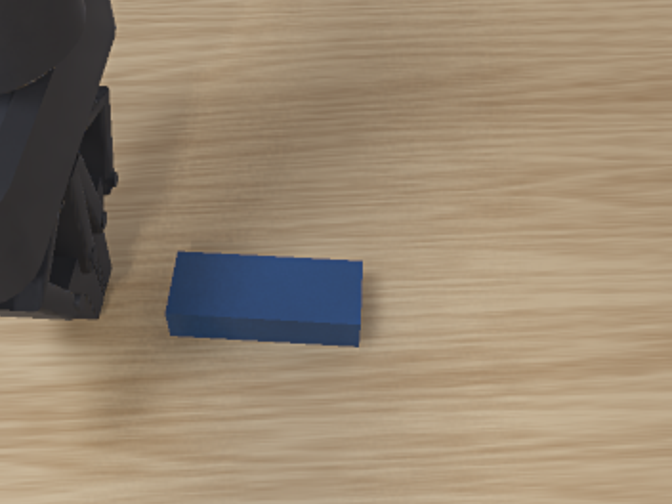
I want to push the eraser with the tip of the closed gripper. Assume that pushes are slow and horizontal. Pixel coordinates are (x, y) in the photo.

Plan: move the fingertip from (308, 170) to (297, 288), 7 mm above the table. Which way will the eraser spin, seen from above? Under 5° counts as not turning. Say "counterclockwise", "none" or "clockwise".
clockwise
